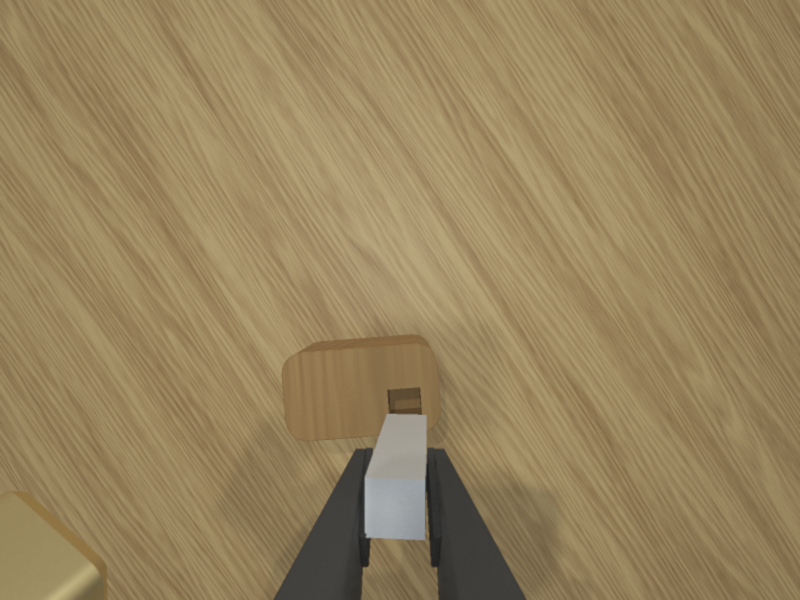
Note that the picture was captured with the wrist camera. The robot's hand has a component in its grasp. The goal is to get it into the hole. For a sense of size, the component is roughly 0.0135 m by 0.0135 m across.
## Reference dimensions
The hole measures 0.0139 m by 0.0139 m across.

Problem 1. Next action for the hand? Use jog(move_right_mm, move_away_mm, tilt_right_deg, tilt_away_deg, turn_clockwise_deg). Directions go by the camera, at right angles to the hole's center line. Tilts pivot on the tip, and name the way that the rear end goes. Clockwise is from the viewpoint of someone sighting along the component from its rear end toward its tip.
jog(-0.2, -1.0, 4, 0, -4)
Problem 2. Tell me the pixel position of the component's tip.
[406, 434]
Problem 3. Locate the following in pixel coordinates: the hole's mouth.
[404, 404]
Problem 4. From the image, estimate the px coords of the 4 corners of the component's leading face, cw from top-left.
[386, 414], [426, 414], [426, 454], [386, 453]
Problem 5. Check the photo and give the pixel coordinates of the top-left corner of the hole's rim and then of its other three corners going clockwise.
[387, 389], [420, 387], [422, 420], [389, 422]
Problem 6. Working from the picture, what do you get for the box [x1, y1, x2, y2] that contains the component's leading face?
[386, 414, 426, 454]
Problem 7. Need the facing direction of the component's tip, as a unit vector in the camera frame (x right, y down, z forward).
[0.08, -0.02, 1.00]
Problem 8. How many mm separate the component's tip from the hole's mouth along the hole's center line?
30.8 mm
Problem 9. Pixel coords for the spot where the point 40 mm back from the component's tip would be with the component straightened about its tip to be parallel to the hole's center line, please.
[409, 495]
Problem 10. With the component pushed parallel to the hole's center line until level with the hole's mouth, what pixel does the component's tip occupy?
[405, 407]
